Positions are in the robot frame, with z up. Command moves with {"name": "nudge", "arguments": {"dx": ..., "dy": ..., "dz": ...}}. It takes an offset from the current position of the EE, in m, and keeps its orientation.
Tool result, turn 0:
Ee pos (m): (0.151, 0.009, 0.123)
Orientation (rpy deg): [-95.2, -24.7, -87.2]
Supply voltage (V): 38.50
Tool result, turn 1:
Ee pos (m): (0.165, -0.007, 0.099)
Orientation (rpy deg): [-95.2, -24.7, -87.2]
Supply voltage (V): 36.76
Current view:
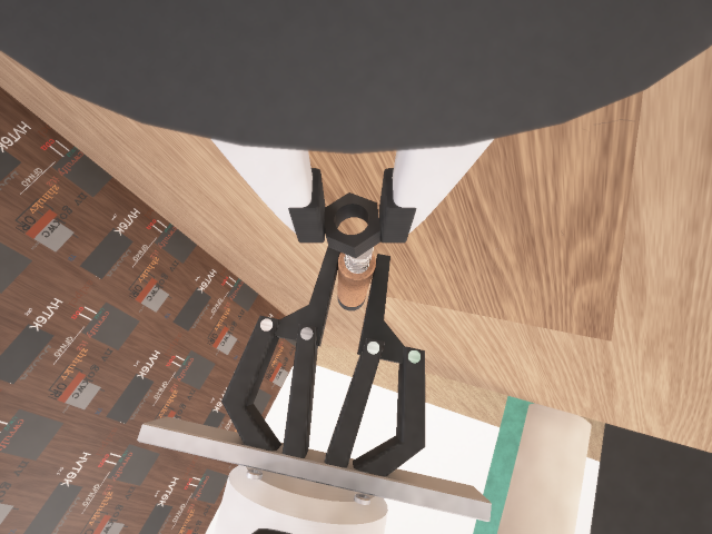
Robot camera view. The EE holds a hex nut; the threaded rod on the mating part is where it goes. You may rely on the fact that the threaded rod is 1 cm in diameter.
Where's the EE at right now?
(0.165, -0.007, 0.099)

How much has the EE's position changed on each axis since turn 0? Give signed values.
(0.014, -0.016, -0.024)

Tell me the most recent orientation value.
[-95.2, -24.7, -87.2]
